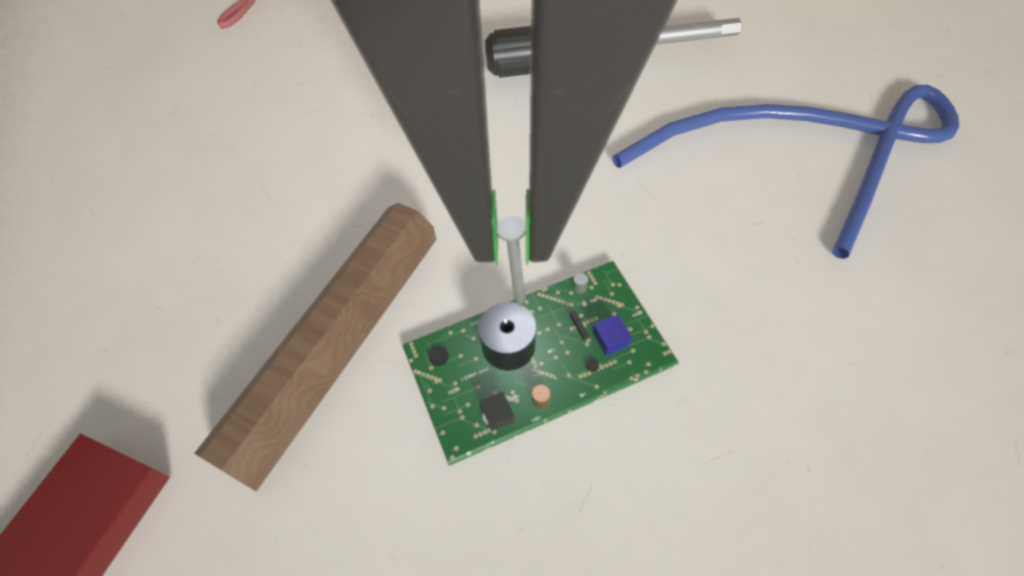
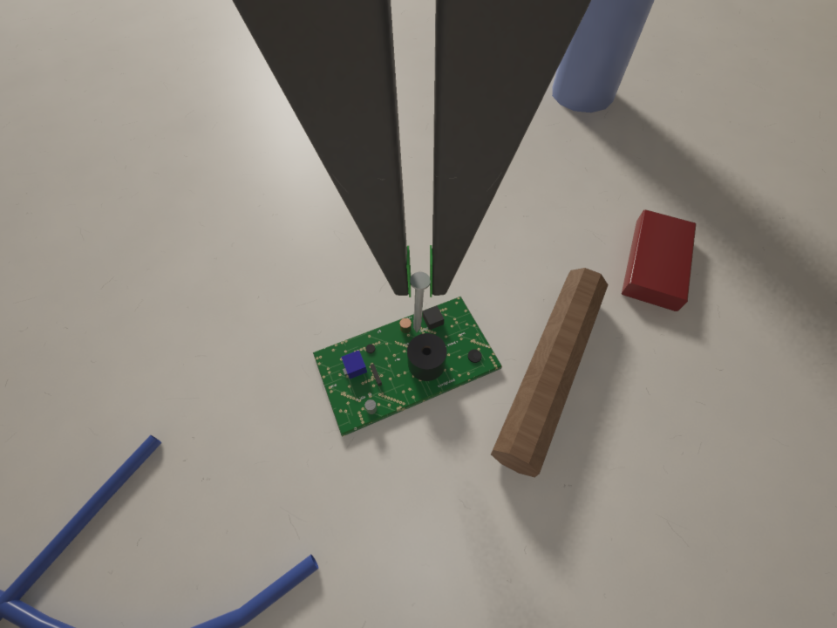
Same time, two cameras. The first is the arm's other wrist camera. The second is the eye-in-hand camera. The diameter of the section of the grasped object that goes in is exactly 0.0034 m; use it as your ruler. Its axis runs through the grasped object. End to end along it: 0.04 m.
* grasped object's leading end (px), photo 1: [520, 305]
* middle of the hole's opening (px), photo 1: [507, 326]
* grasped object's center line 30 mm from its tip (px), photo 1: [513, 249]
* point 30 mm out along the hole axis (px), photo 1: [503, 278]
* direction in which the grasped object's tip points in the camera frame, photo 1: [0.08, 0.52, 0.85]
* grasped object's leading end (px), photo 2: [416, 332]
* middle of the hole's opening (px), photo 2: [426, 350]
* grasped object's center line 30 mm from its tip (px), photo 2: [419, 295]
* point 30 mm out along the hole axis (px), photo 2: [427, 319]
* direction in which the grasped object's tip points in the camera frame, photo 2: [-0.03, 0.51, 0.86]
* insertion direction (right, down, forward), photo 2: [0.01, 0.51, 0.86]
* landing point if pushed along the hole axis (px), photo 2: [417, 348]
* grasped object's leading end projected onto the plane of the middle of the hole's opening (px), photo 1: [521, 330]
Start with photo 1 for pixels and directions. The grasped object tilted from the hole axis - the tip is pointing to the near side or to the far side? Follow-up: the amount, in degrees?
0°
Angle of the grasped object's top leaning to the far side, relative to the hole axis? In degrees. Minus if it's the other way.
0
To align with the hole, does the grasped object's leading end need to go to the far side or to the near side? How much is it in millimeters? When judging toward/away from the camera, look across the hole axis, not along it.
far side, 1.5 mm
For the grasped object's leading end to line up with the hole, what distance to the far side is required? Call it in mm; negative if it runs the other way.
+1.5
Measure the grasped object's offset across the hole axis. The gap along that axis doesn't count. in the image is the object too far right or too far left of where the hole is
too far right
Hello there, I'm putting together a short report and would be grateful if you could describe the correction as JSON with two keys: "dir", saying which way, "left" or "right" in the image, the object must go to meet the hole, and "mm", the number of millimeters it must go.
{"dir": "left", "mm": 4.7}
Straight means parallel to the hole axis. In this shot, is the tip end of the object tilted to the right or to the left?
It's tilted to the right.
